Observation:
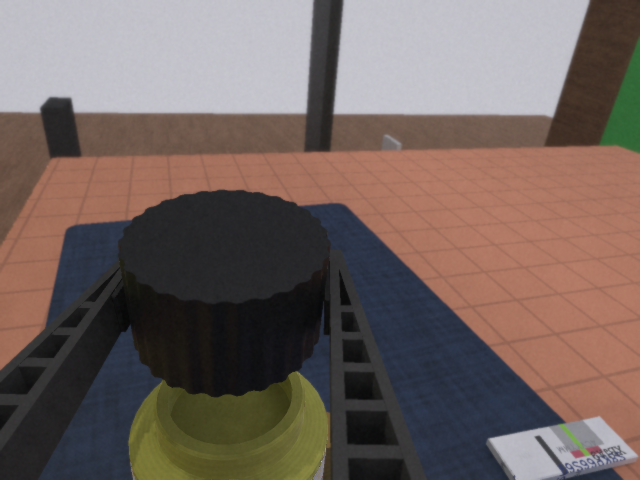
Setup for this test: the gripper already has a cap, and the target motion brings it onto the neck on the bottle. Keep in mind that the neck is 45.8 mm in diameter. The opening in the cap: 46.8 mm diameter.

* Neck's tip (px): (231, 392)
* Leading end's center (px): (230, 322)
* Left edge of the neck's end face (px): (157, 398)
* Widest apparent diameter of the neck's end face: 147 px
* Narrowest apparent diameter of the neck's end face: 109 px
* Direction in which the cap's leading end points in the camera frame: [-0.09, 0.84, 0.54]
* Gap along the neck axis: 26.7 mm
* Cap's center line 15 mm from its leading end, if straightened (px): (229, 277)
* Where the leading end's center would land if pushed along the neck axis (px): (231, 390)

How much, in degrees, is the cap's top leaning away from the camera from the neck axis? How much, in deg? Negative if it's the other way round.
-4.8
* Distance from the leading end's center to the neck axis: 0.5 mm
